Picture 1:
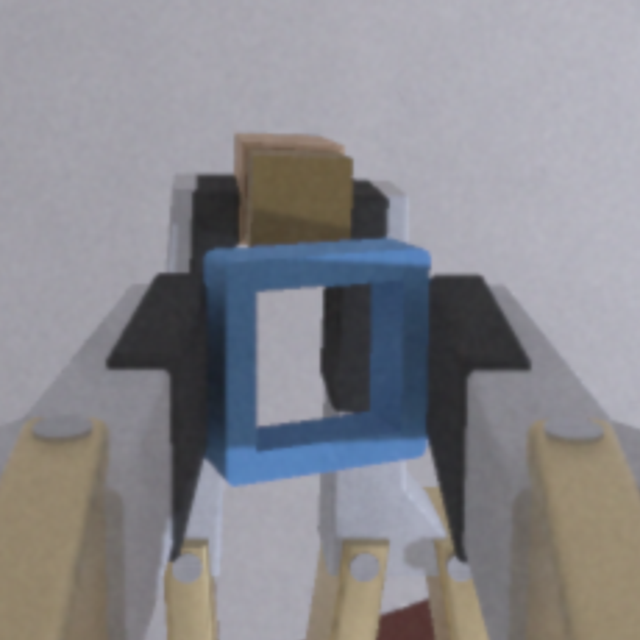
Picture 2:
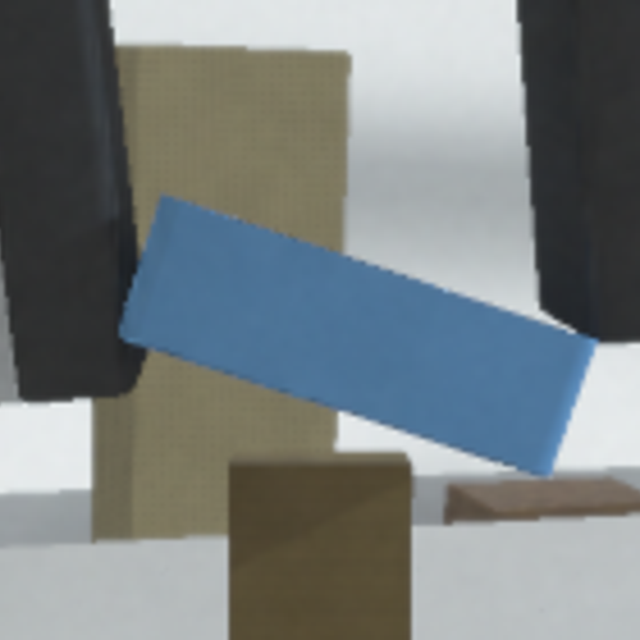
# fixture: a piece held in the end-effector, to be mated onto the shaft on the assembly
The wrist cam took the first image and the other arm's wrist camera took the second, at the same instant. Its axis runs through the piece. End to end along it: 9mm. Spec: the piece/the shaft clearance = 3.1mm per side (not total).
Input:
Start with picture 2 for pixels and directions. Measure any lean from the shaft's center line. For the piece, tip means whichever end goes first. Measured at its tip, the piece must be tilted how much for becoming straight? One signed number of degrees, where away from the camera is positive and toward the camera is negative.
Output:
-1.5°

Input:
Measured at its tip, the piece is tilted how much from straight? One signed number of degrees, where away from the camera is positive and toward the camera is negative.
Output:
+1.5°

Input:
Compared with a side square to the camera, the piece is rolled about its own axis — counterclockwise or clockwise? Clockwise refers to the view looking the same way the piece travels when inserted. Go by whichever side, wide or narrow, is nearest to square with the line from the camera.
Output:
counterclockwise

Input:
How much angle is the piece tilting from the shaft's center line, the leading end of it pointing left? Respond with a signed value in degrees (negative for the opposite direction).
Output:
+18.4

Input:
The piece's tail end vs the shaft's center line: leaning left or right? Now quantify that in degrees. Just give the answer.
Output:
right, 18.4°

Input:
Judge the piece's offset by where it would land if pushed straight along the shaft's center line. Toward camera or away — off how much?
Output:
17.5 mm toward the camera.

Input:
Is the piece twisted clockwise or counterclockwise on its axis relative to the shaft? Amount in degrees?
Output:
counterclockwise, 2.3°

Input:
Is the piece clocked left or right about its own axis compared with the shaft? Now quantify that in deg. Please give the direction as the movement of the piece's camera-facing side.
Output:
right, 2.3°

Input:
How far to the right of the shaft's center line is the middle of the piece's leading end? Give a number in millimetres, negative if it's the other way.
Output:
+0.5
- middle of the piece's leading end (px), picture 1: (303, 347)
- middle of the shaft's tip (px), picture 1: (301, 206)
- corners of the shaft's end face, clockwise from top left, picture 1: (253, 155), (353, 158), (349, 257), (249, 255)
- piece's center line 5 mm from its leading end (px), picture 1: (319, 356)
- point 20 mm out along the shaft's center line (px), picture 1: (316, 224)
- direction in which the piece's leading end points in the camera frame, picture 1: [-0.42, -0.10, 0.90]
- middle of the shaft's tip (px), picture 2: (320, 456)
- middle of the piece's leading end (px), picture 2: (327, 390)
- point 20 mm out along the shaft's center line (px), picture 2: (320, 185)
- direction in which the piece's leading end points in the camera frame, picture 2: [-0.32, 0.94, 0.13]
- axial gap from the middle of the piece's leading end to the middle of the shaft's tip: 5.8 mm
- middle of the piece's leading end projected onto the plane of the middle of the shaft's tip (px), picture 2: (326, 479)
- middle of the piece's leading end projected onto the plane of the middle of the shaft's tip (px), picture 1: (299, 337)

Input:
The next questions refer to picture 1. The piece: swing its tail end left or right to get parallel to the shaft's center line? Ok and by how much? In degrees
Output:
left, 18.3°

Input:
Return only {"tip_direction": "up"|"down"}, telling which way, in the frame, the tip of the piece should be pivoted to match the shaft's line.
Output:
{"tip_direction": "down"}
